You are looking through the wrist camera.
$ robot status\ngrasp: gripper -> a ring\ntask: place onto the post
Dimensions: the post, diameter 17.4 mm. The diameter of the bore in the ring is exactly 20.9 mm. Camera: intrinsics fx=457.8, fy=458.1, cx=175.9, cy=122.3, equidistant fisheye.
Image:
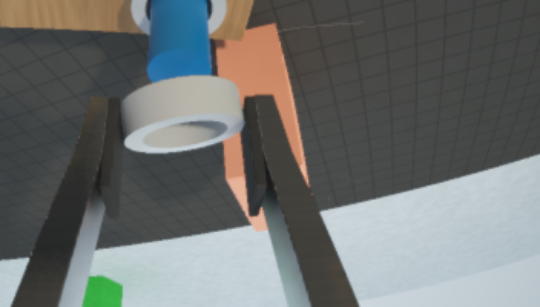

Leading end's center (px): [179, 100]
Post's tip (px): [179, 71]
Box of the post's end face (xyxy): [147, 49, 211, 91]
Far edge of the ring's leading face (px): [176, 118]
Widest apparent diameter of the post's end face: 64 px
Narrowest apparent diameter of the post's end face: 43 px
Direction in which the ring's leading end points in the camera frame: [-0.16, -0.94, 0.30]
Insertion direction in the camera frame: [0.00, -0.82, 0.58]
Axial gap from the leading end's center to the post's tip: 12.6 mm
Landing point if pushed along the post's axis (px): [178, 62]
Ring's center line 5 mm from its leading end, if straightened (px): [179, 116]
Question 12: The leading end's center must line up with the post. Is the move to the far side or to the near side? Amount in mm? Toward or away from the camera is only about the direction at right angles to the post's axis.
3.7 mm to the far side
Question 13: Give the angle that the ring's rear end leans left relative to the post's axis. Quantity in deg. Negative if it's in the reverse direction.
-9
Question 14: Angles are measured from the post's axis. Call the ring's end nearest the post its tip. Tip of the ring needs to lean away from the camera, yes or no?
Yes
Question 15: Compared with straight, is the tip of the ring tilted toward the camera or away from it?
The tip is tilted 18° toward the camera.
